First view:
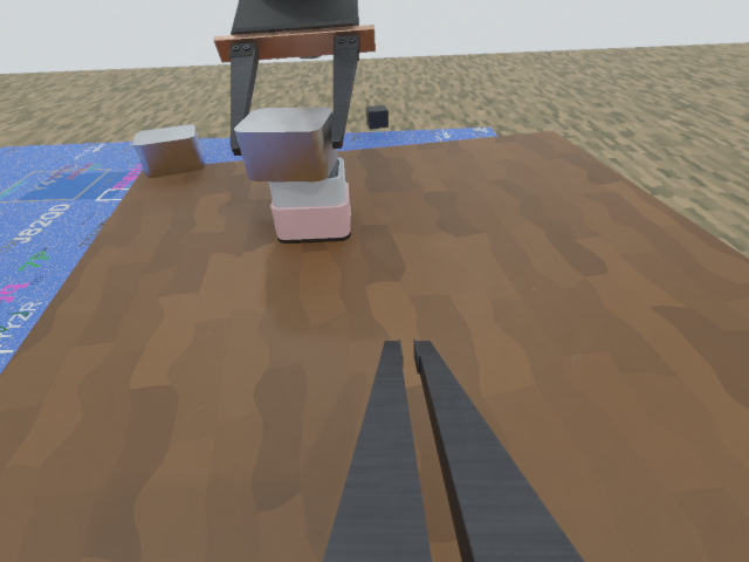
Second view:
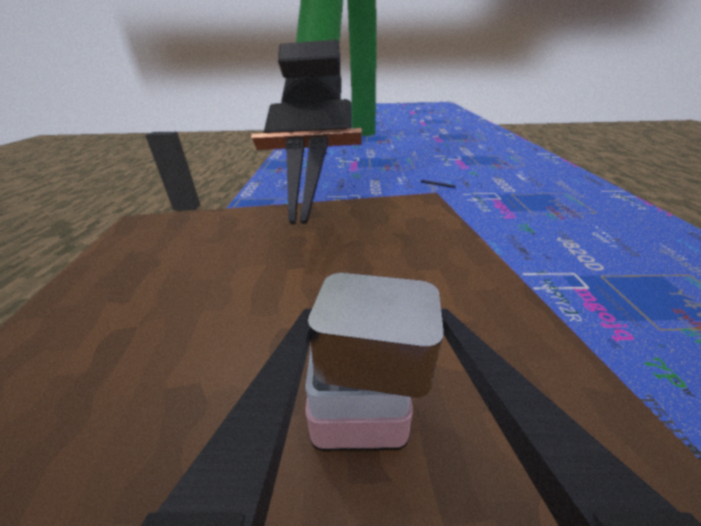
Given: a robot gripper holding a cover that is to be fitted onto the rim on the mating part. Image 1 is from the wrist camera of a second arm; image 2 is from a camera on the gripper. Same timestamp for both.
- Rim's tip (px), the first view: (307, 169)
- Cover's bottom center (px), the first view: (294, 166)
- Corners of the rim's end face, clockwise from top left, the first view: (275, 160), (343, 157), (342, 179), (266, 182)
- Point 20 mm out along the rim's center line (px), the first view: (303, 139)
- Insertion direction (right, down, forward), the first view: [0.03, 0.78, 0.63]
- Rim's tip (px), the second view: (358, 361)
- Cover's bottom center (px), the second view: (374, 353)
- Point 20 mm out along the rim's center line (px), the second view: (357, 332)
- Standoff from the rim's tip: 2.9 mm
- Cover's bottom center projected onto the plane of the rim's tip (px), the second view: (374, 357)
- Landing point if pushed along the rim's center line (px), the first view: (295, 171)

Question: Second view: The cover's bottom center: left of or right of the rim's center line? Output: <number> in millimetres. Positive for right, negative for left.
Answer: 8.0

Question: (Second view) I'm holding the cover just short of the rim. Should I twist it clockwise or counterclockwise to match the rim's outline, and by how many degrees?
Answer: Counterclockwise, 10 degrees.

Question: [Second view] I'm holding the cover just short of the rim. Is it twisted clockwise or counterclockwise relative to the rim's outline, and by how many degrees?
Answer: Clockwise, 10 degrees.

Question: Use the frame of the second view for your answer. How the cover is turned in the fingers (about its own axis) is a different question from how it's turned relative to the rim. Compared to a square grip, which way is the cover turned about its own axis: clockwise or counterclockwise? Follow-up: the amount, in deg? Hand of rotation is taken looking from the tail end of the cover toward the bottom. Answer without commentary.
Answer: 10° clockwise

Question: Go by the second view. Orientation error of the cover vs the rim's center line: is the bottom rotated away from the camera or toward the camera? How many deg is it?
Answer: 2° toward

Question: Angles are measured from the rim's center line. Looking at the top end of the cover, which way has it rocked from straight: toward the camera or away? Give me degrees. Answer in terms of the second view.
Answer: Away from the camera, 2°

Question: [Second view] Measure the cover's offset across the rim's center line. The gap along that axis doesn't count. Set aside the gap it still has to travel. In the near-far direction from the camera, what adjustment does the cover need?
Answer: Move it nearer the camera.
